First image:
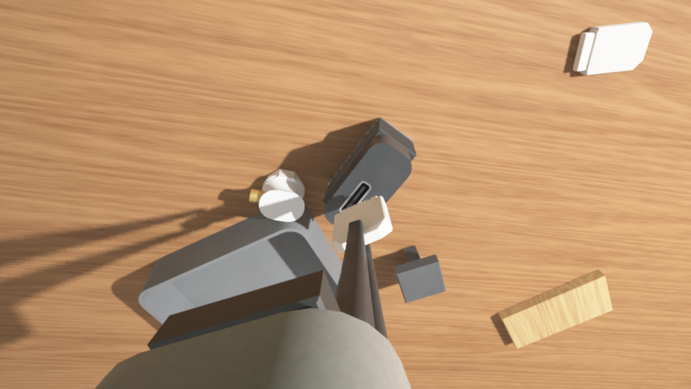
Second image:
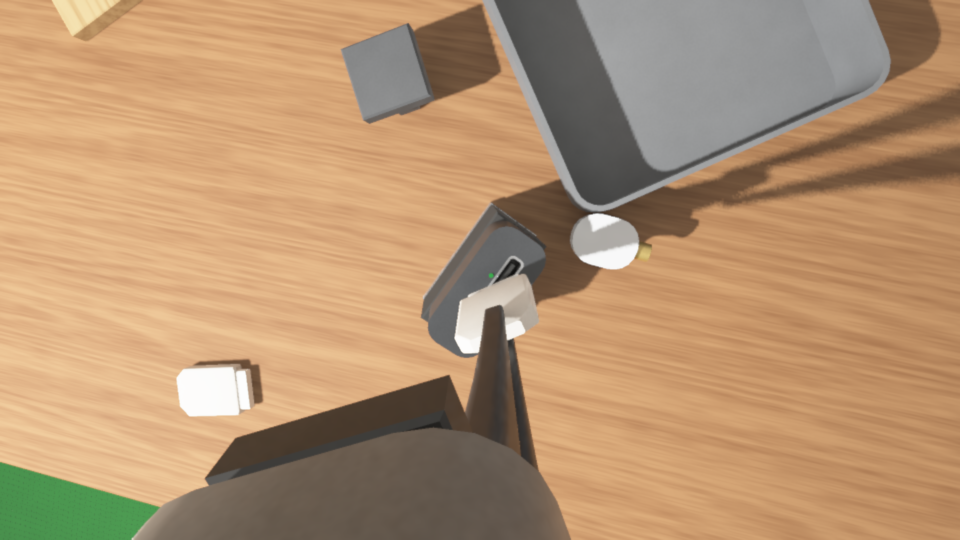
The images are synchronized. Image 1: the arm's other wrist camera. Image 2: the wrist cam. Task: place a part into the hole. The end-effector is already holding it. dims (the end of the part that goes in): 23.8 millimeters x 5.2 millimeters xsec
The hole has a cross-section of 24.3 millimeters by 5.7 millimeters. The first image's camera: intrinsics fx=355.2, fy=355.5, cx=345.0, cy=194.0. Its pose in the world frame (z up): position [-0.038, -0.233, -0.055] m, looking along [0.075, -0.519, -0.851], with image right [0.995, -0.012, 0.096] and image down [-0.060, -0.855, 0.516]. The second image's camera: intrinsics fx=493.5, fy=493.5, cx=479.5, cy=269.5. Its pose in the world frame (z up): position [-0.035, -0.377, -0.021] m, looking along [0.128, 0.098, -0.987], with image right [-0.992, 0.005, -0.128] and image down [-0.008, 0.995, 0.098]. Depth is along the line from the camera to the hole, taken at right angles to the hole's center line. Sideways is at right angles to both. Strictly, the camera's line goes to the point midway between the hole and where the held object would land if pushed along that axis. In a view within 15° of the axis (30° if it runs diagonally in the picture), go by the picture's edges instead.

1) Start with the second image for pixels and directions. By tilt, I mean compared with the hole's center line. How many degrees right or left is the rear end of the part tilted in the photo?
6° left.

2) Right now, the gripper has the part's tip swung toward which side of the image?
Right

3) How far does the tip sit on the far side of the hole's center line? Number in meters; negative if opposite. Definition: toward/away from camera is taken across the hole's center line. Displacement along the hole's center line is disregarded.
-0.0013

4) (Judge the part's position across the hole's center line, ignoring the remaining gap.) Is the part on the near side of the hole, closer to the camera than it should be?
Yes

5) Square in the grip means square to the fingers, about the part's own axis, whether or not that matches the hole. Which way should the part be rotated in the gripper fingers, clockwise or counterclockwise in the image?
Clockwise

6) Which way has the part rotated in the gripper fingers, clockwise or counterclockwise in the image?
Counterclockwise

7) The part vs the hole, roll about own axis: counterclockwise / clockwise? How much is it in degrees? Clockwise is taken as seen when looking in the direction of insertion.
Clockwise, 29°

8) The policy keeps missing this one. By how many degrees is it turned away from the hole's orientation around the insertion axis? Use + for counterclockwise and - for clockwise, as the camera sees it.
-29°
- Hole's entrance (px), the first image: (355,198)
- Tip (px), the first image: (360,207)
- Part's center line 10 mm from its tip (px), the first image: (360,213)
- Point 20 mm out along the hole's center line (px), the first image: (352,213)
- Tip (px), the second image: (495,289)
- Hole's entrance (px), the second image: (501,282)
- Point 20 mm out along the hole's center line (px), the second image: (506,295)
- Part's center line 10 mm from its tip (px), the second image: (495,298)
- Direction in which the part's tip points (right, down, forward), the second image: [0.02, -0.32, 0.95]
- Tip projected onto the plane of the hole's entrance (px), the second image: (493,282)
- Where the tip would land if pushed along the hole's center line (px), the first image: (361,199)
